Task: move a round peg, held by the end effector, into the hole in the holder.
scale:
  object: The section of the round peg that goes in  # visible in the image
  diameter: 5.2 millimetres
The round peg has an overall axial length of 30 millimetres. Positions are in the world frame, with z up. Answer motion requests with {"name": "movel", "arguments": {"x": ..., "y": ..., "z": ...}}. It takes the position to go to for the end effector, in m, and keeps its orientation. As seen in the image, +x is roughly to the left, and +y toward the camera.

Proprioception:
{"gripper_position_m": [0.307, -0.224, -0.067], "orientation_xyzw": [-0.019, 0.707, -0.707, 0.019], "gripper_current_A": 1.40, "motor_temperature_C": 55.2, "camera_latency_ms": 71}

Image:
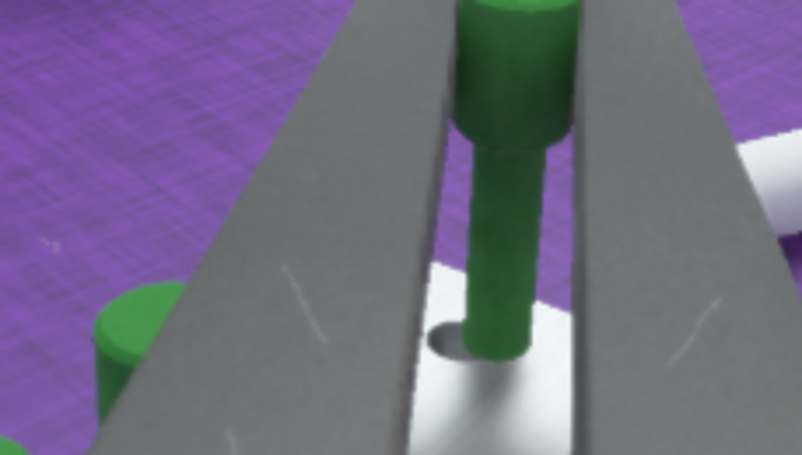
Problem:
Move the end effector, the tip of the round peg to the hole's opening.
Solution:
{"name": "movel", "arguments": {"x": 0.310, "y": -0.226, "z": -0.069}}
